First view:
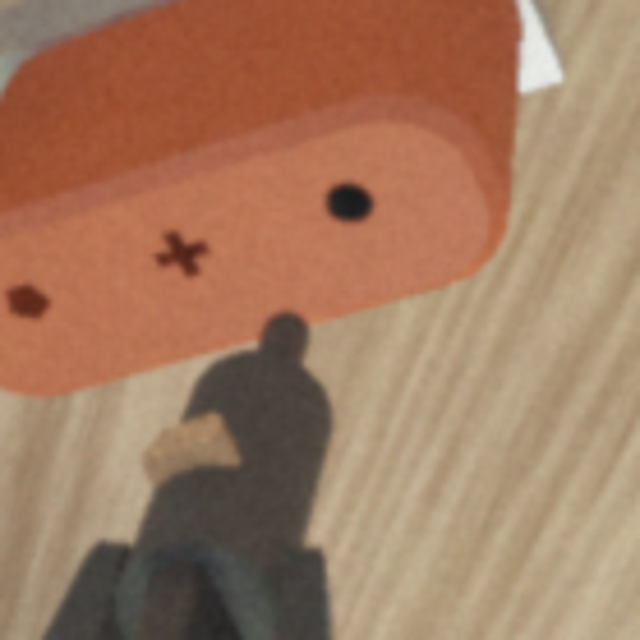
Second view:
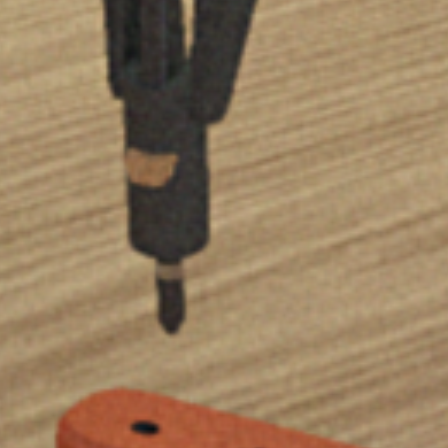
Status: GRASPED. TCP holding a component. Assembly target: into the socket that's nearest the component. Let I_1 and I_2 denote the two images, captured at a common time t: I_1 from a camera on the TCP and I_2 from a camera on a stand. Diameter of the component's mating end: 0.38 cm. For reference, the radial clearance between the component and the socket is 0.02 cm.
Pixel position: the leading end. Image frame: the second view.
(171, 331)
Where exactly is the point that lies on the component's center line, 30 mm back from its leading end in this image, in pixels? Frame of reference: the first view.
(220, 543)
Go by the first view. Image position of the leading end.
(291, 320)
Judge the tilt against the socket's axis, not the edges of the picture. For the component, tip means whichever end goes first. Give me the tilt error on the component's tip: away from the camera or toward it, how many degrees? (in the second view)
Away from the camera, 8°
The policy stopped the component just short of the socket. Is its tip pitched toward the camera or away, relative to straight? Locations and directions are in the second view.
Its tip is pitched away from the camera.
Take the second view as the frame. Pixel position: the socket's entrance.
(145, 428)
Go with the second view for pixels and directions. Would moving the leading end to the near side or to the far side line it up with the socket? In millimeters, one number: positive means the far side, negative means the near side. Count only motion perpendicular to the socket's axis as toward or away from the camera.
2
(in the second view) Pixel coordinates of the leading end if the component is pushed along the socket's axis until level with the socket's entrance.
(161, 435)
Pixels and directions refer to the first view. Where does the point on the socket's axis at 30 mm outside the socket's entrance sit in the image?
(302, 445)
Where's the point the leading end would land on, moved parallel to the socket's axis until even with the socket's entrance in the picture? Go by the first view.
(316, 204)
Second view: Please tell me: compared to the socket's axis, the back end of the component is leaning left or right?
left
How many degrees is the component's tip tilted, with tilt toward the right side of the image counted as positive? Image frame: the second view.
6°
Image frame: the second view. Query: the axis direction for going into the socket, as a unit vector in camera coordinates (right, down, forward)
[-0.09, 0.92, 0.38]
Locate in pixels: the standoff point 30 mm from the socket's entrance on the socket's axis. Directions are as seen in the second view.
(164, 223)
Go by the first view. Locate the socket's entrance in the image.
(349, 203)
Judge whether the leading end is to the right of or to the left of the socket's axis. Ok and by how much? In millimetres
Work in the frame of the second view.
right, 2 mm
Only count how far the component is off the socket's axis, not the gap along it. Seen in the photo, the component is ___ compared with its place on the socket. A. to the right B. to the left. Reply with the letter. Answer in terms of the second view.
A
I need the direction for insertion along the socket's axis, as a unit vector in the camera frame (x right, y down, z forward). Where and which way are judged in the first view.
[0.05, -0.64, 0.77]
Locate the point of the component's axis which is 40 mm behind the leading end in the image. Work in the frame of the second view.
(163, 52)
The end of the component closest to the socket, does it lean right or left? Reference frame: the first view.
It leans right.
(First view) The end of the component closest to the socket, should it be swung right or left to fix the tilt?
It should be swung left.
